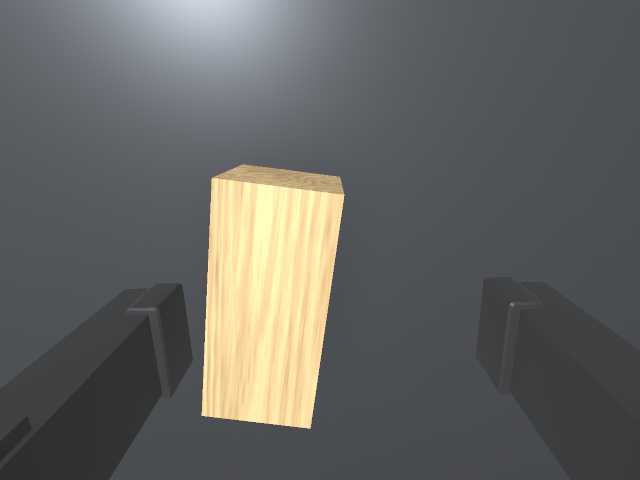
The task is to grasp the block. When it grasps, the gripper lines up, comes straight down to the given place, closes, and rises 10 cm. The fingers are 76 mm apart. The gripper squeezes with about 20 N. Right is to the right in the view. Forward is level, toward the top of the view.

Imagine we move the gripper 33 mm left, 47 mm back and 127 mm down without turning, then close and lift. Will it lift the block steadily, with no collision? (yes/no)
yes
